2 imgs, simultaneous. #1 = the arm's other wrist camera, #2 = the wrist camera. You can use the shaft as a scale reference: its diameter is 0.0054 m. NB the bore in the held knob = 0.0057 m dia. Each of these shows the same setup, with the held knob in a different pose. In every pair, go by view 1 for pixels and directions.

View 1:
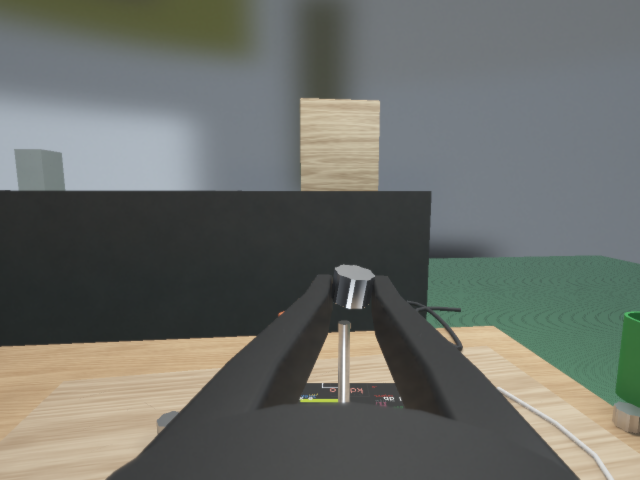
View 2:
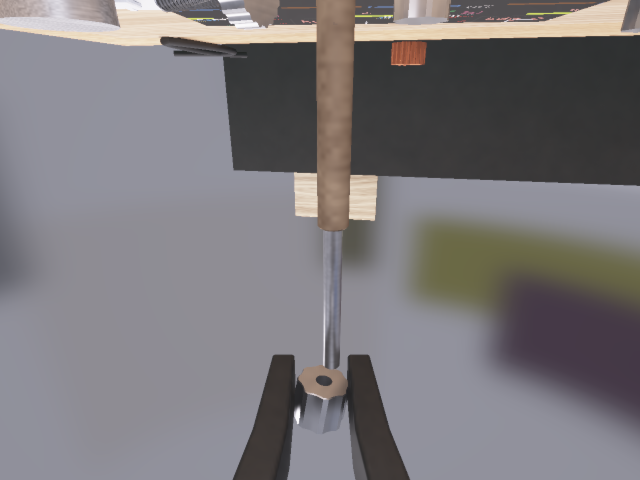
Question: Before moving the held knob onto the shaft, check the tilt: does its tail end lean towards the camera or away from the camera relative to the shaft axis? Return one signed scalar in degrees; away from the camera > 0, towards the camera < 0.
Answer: -8
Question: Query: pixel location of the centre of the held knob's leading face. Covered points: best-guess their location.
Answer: [349, 300]
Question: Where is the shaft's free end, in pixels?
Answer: [344, 322]

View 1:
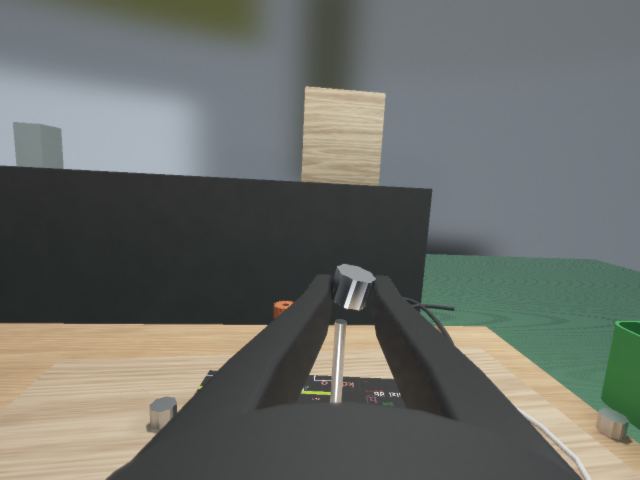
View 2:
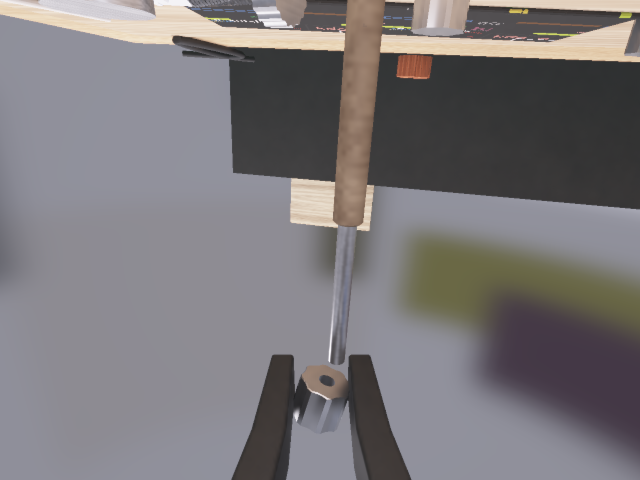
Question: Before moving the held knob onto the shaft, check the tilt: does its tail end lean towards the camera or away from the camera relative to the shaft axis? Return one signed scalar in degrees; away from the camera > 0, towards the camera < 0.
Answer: -6
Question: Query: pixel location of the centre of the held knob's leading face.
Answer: [347, 299]
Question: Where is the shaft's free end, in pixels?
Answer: [340, 321]
